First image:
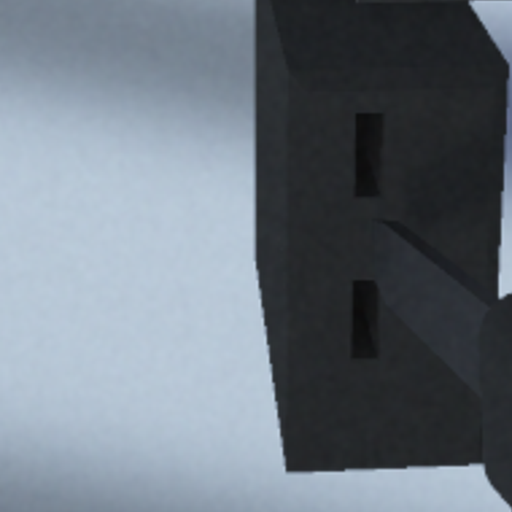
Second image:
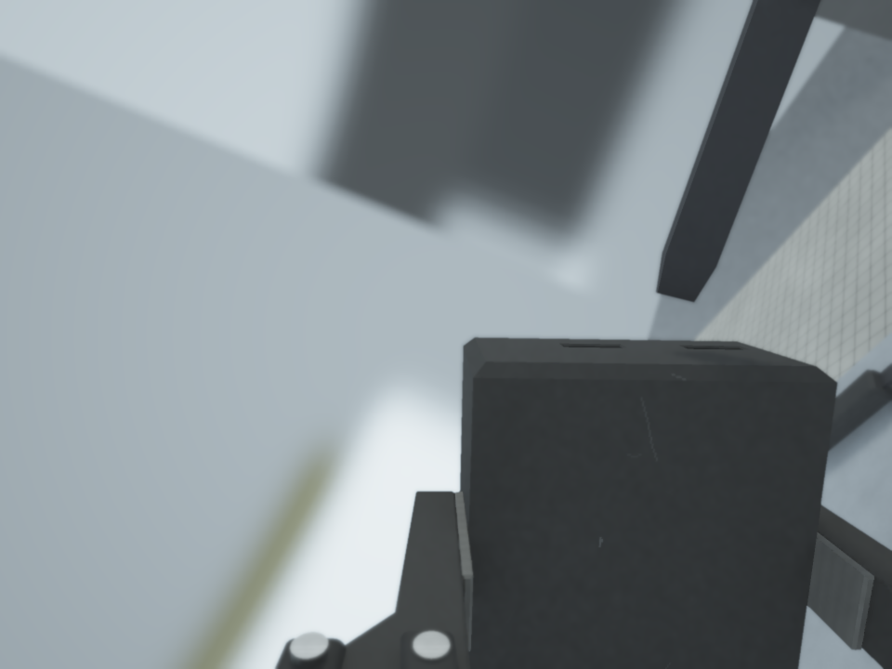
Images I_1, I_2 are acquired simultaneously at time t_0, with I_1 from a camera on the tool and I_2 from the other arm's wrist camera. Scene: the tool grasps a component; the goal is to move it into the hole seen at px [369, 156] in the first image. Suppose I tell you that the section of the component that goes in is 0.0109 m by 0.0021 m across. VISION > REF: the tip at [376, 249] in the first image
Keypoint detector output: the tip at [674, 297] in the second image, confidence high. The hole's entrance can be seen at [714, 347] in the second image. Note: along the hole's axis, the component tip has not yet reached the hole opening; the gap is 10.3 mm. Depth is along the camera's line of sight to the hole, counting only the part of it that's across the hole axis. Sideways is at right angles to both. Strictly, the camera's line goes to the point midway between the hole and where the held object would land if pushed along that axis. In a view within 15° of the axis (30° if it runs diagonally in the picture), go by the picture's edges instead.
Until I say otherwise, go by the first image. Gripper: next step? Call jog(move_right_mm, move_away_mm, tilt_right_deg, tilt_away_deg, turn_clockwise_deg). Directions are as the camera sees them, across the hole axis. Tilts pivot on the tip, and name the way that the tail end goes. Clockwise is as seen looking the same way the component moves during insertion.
jog(2.9, -8.7, -11, 10, 1)
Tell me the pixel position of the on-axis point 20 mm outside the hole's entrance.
[390, 218]
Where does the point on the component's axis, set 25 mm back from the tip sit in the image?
[432, 298]
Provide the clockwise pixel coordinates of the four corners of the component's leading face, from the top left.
[371, 220], [379, 219], [381, 278], [374, 279]
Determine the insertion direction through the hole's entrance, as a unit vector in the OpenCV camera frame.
[-0.07, -0.30, 0.95]
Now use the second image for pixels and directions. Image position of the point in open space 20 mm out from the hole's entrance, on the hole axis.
[724, 250]
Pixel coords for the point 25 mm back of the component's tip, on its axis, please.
[721, 174]
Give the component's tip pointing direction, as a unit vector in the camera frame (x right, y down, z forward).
[-0.24, 0.93, 0.28]
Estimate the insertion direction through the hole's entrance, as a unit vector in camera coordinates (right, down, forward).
[-0.02, 0.99, 0.16]
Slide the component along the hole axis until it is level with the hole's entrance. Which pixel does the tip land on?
[670, 346]
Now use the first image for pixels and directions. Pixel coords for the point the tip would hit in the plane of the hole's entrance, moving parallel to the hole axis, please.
[366, 216]
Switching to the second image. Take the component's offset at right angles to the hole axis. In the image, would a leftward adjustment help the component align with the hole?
No
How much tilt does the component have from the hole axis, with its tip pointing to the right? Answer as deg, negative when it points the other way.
-15
